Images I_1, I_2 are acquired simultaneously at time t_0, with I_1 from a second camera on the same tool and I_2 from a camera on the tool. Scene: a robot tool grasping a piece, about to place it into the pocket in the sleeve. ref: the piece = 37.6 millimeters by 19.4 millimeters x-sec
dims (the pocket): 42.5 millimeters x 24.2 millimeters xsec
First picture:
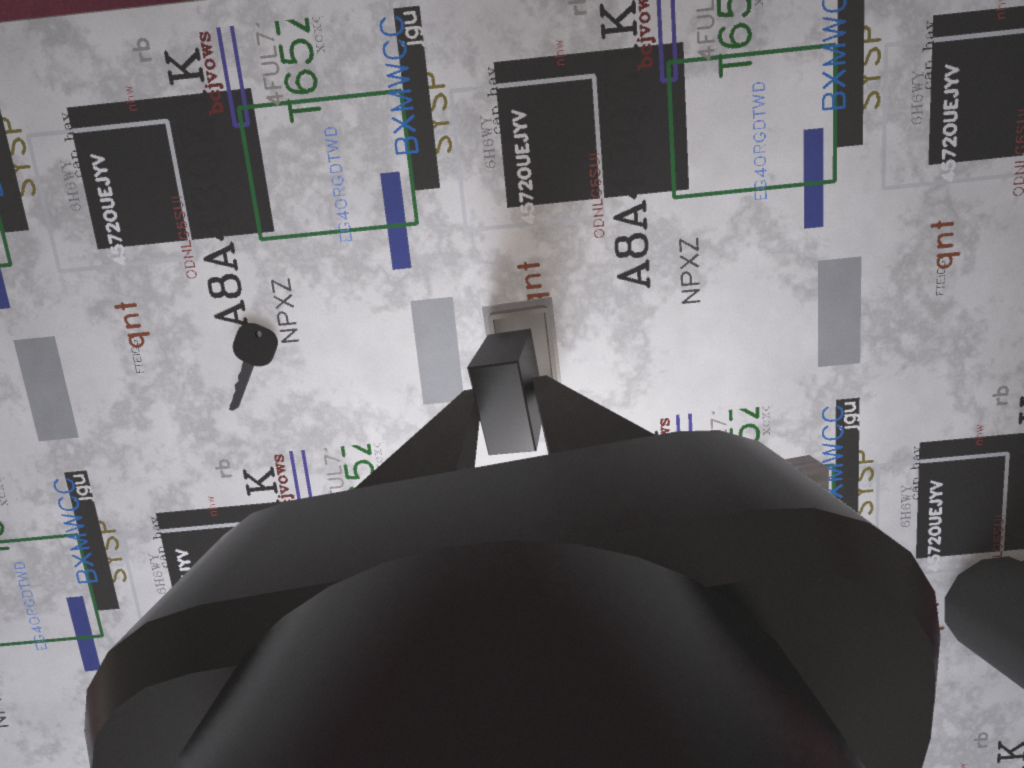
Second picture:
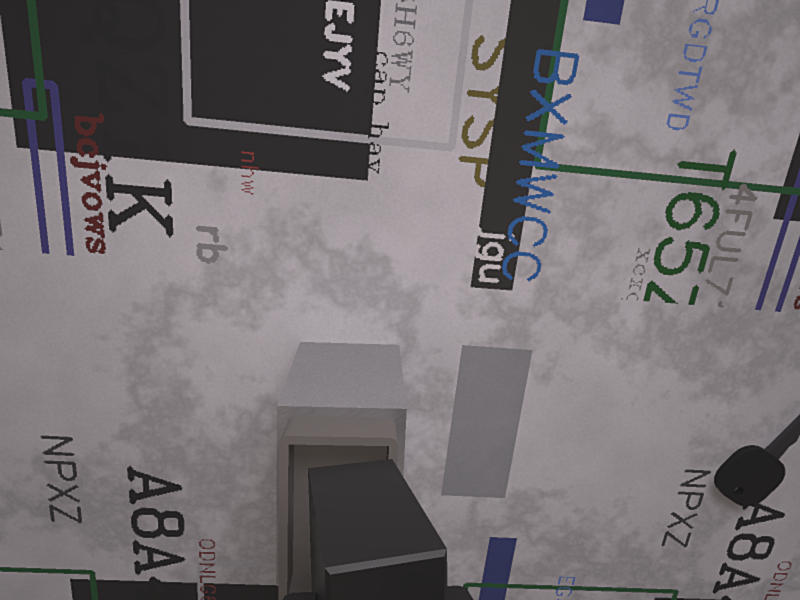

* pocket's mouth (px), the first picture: (524, 361)
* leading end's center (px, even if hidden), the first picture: (517, 370)
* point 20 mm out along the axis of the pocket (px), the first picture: (527, 371)
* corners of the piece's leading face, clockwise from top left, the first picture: (490, 335), (529, 329), (543, 404), (506, 408)
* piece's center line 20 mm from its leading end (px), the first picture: (510, 388)
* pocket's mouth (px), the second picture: (336, 525)
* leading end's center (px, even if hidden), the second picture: (352, 541)
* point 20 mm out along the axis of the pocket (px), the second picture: (330, 581)
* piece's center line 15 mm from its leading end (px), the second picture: (363, 578)
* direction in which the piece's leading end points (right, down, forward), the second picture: [-0.24, -0.07, 0.97]
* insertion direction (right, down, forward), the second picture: [-0.06, -0.18, 0.98]
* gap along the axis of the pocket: 8.9 mm
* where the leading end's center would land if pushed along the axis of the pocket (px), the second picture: (353, 518)
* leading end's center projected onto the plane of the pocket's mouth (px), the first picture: (516, 365)
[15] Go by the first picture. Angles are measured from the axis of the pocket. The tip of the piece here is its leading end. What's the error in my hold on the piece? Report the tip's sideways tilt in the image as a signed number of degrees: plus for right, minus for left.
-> 9°
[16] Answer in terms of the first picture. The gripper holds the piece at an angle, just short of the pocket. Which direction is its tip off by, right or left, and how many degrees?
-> Right, 9 degrees
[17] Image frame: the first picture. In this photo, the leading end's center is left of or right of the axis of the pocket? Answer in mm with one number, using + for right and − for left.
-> -3.8
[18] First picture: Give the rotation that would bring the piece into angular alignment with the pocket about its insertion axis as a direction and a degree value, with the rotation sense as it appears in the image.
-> clockwise 3 deg
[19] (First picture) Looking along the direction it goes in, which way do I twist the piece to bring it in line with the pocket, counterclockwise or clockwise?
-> Twist it 3° clockwise.
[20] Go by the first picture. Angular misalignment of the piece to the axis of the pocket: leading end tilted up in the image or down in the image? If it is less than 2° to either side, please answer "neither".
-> up
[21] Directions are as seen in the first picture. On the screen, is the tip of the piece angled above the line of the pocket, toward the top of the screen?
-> Yes
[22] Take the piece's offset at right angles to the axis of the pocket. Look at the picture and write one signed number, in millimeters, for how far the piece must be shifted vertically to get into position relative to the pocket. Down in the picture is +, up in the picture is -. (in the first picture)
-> -2.4 mm
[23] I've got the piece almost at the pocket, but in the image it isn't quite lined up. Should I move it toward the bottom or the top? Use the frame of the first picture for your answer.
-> top
